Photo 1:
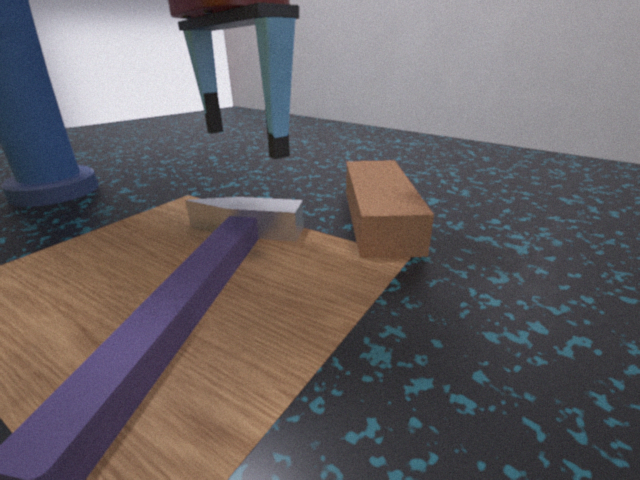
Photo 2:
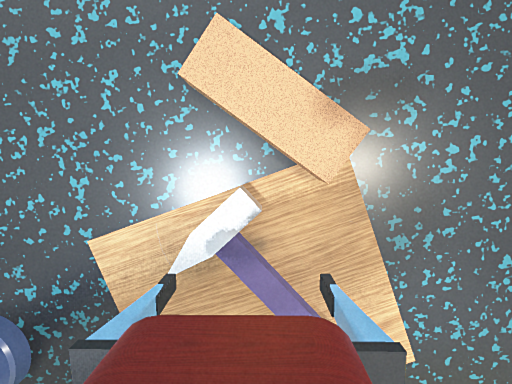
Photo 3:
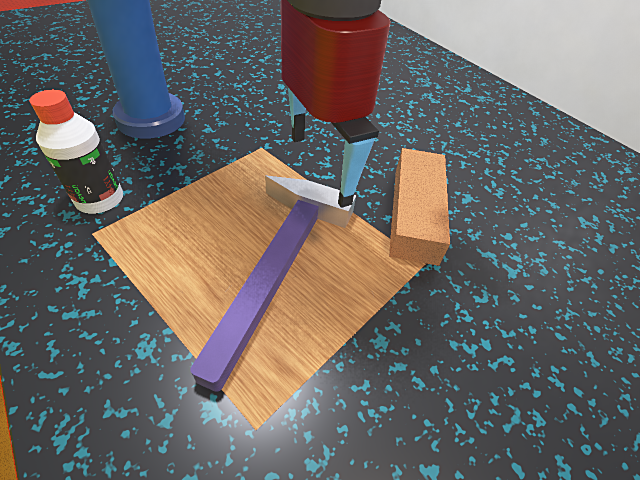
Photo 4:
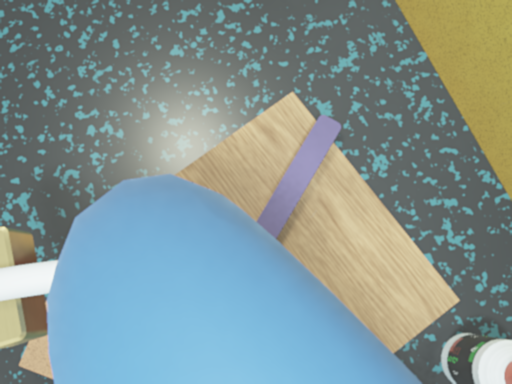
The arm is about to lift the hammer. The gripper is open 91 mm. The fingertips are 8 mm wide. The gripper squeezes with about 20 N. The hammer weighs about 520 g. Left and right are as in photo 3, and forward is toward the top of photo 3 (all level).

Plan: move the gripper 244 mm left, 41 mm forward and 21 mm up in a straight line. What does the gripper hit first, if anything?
Nothing
